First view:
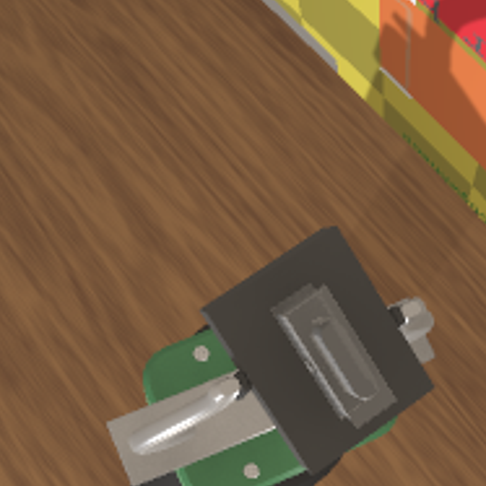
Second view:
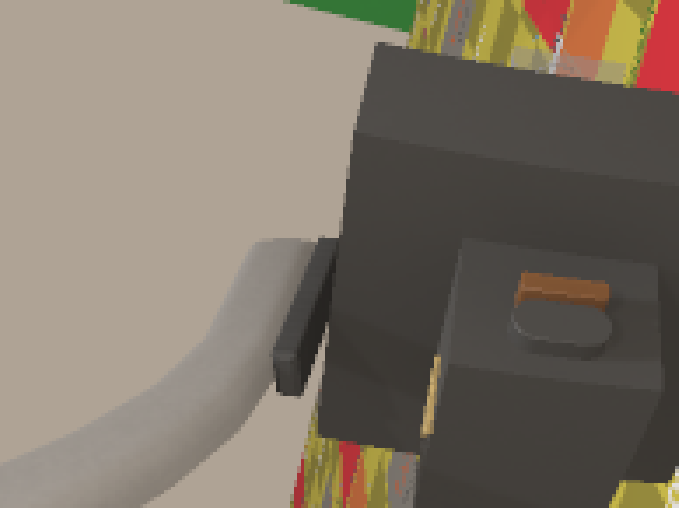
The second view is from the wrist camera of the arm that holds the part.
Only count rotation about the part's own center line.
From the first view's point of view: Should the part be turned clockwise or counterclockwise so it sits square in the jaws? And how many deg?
clockwise, 12 degrees
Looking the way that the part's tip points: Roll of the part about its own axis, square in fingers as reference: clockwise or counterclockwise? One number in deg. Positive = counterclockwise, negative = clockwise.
-12
